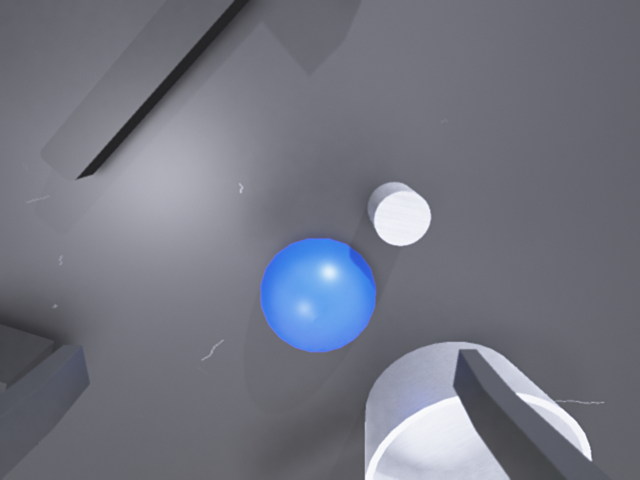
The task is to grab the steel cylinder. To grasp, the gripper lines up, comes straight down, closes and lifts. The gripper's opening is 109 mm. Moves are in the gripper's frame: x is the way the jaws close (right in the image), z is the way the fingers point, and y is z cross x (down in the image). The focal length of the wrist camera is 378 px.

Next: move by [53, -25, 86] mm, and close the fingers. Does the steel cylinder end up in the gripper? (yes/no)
yes

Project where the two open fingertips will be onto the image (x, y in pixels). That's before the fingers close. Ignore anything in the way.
[286, 212] and [506, 216]
